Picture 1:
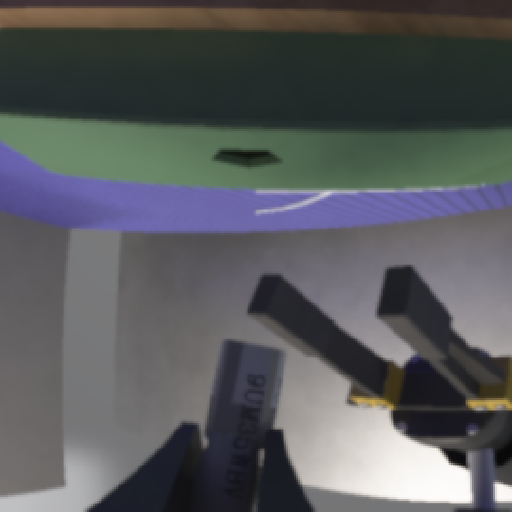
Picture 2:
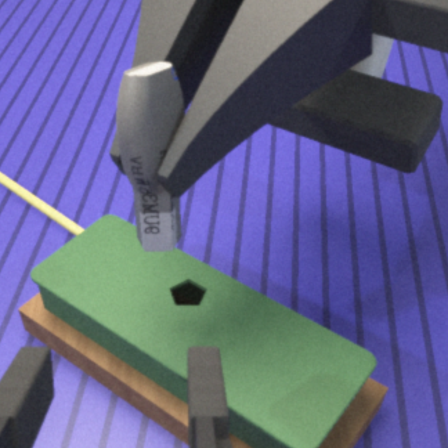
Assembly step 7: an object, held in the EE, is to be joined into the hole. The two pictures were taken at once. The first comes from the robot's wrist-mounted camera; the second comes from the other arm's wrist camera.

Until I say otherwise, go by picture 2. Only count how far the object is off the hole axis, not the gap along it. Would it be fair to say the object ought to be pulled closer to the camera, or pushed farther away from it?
pushed
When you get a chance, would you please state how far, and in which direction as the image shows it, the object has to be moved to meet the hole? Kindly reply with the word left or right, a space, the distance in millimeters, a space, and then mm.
right 8.9 mm
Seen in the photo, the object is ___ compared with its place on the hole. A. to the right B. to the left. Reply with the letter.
B
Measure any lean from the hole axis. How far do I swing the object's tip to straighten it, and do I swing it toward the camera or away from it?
14°, away from the camera
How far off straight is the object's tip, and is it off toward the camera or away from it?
14°, toward the camera
